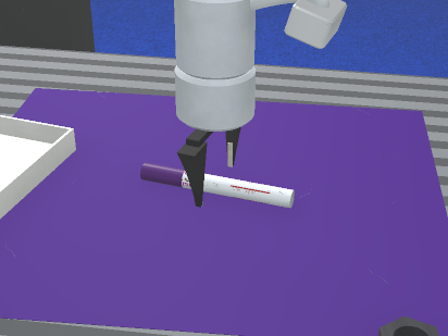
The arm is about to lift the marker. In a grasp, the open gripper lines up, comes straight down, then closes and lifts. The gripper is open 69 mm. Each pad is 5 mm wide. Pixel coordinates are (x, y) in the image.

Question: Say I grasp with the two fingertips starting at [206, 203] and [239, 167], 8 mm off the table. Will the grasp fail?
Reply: No
